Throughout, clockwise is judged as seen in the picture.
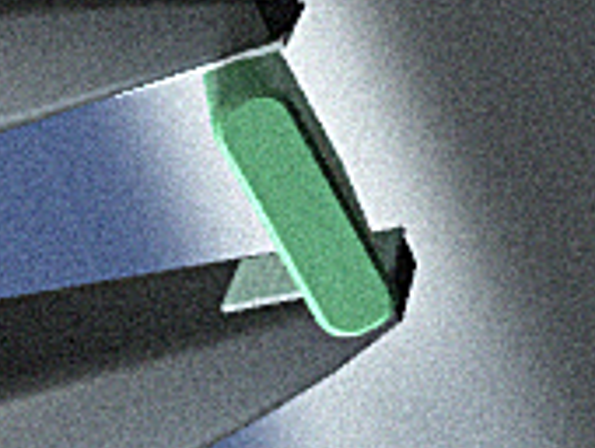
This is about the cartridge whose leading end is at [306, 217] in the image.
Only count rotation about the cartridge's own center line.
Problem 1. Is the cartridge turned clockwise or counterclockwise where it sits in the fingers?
Counterclockwise

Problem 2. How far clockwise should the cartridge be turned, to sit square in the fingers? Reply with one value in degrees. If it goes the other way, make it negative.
4
